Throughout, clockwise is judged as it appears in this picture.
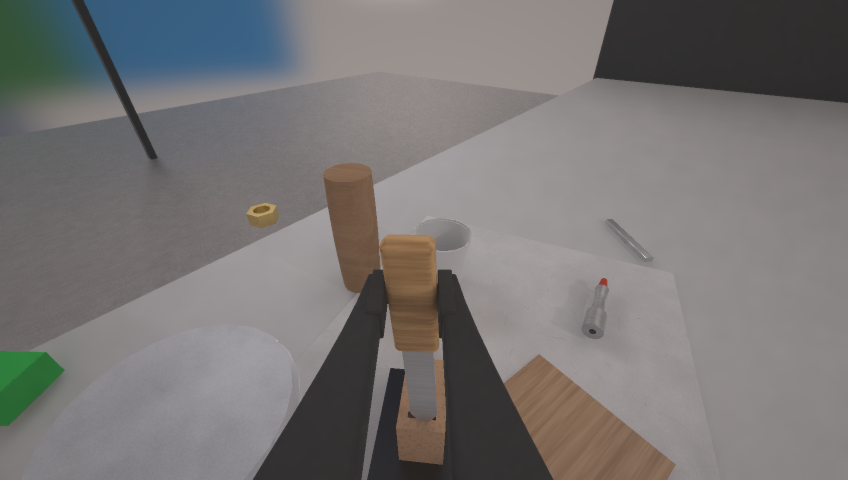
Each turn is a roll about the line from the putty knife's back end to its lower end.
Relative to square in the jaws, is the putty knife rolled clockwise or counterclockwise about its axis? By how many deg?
clockwise, 6 degrees
